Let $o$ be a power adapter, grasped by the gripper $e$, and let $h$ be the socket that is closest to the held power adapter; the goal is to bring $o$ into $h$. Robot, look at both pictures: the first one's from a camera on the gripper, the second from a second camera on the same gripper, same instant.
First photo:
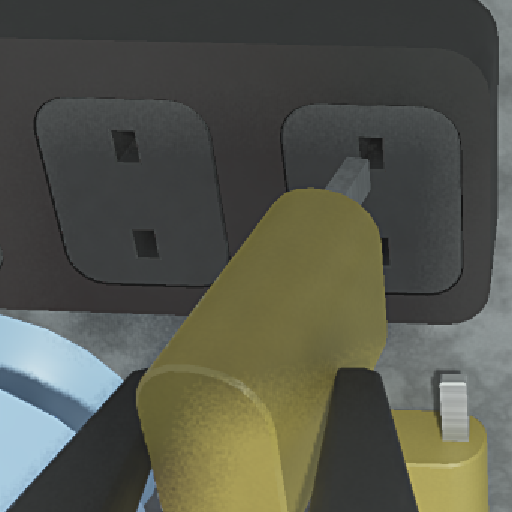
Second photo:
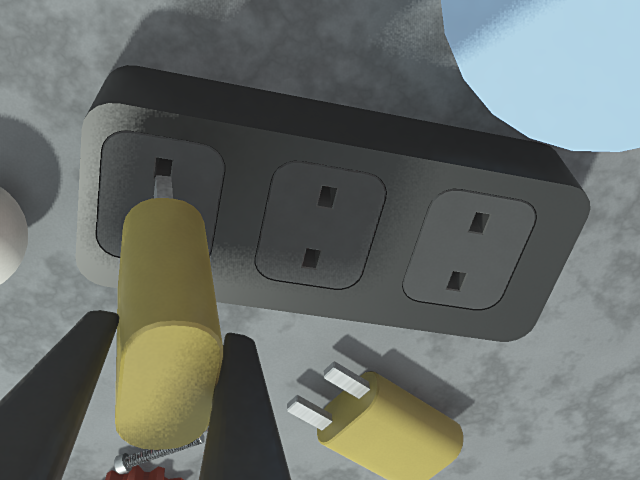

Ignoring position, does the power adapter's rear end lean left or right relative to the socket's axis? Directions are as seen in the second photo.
right
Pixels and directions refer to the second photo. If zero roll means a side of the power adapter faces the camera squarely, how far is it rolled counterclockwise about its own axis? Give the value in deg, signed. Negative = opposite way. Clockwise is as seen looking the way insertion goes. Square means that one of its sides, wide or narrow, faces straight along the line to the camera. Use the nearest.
-8.3
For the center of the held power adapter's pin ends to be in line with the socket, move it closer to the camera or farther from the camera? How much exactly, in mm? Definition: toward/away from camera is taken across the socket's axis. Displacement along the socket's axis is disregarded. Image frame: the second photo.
0.4 mm closer
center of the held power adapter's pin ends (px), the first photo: (363, 223)
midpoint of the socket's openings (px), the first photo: (374, 204)
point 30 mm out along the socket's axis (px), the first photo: (348, 294)
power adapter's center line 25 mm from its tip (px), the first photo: (317, 299)
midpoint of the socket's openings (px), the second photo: (159, 203)
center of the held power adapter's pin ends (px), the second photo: (158, 219)
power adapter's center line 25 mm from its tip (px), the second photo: (161, 272)
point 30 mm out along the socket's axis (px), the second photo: (143, 263)
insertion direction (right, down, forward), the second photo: [-0.06, -0.55, 0.83]
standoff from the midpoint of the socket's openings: 7.6 mm
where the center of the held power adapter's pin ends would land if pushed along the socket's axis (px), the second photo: (161, 205)
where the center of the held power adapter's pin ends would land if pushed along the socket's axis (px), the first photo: (370, 202)
